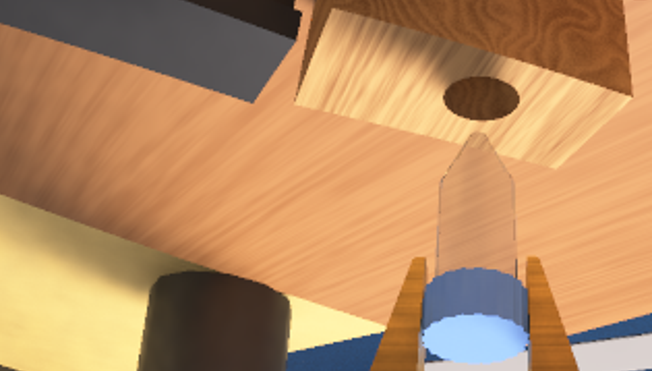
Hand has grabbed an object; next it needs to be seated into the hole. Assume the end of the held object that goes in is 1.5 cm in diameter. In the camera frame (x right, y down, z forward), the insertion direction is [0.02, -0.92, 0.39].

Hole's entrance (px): (481, 99)
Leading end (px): (478, 137)
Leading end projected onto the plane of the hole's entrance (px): (479, 102)
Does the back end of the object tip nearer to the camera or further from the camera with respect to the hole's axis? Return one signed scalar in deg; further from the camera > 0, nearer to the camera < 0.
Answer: -10
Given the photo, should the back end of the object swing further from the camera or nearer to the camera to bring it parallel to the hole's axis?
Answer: Further
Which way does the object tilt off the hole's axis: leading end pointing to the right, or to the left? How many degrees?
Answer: Left, 1°
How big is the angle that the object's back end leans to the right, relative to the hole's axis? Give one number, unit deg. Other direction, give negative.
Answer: 1
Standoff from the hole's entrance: 9.0 mm
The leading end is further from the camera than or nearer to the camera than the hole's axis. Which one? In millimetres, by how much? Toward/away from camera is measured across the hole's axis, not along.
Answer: Further, 1.3 mm
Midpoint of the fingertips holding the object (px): (476, 263)
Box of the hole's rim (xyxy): [443, 76, 519, 120]
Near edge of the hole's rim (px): (482, 76)
